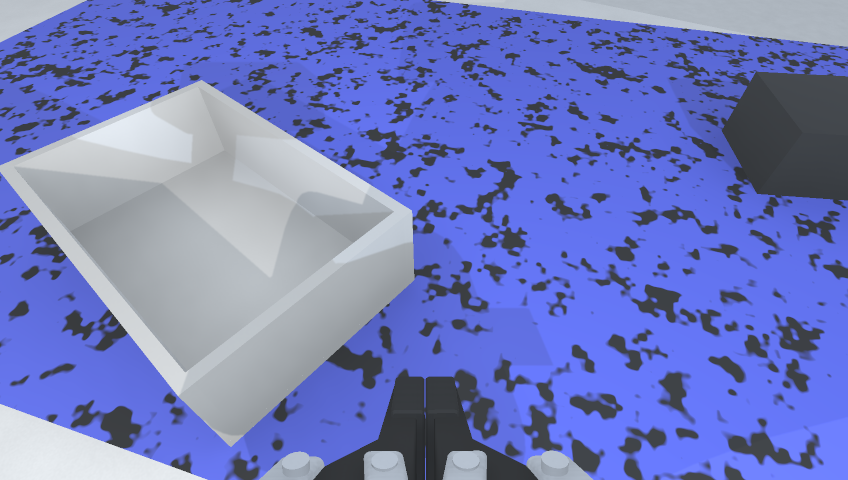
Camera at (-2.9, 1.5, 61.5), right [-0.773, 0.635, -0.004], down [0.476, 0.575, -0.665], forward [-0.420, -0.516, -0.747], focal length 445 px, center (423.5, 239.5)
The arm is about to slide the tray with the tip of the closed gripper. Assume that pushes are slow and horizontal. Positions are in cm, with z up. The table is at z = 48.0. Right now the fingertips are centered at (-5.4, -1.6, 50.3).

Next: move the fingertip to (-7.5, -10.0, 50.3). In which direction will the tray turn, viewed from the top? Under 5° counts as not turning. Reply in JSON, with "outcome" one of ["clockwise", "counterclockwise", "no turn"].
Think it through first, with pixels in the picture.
The push goes from (425, 420) to (322, 203).
In the picture, it goes mostly up.
The center of mass is at (218, 234). Projected to the push's height, it's at (208, 216).
The push's line passes right of the center of mass.
Pushing up, right of the center of mass, turns it counterclockwise.
Answer: {"outcome": "counterclockwise"}

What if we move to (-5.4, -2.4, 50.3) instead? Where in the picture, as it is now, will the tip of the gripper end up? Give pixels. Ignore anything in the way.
(405, 396)

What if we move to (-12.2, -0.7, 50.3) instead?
(615, 297)
